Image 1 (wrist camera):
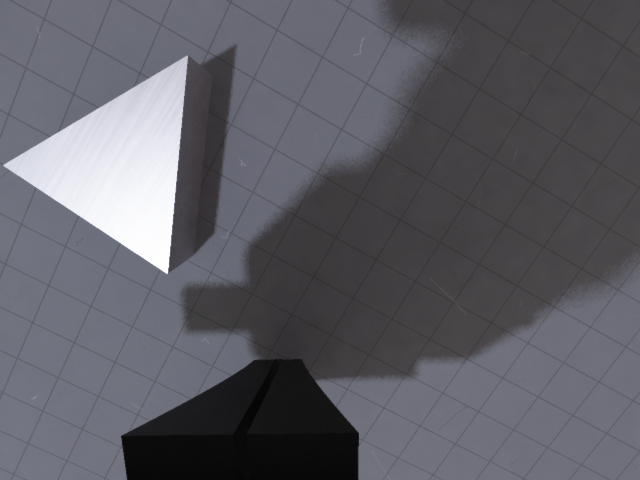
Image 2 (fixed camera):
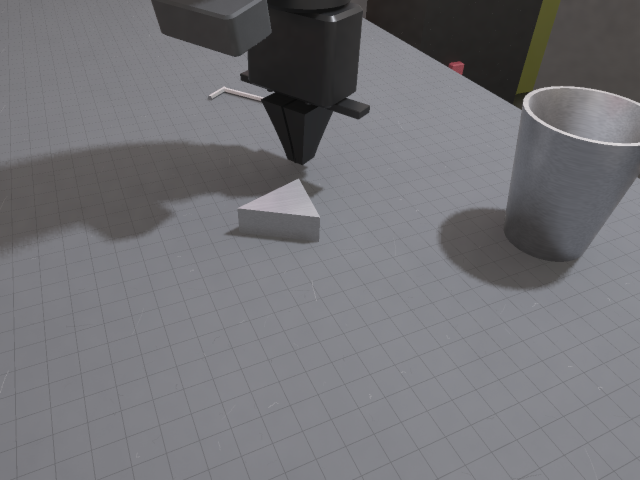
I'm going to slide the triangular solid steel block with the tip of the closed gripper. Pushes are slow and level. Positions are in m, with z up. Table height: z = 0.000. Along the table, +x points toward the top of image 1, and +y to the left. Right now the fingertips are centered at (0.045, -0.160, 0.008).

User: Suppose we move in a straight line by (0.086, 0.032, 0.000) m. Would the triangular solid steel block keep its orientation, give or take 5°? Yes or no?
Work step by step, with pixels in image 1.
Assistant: The push goes from (279, 381) to (155, 94).
In image 1, it goes mostly up.
The center of mass is at (138, 168).
The push's line passes right of the center of mass.
Pushing up, right of the center of mass, turns it counterclockwise.
Answer: No

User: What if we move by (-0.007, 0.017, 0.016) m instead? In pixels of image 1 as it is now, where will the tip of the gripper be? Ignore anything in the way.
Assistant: (212, 437)

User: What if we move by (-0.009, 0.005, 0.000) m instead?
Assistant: (263, 406)

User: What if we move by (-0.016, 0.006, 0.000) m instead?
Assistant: (260, 427)

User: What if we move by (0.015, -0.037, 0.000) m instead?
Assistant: (397, 337)
